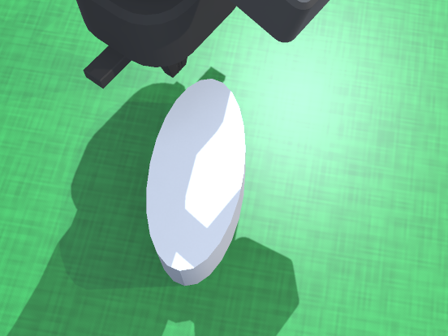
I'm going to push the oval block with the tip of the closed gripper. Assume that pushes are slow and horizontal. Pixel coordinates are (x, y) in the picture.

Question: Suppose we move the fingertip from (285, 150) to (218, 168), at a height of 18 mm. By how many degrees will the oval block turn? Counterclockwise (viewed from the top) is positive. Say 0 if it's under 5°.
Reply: 0
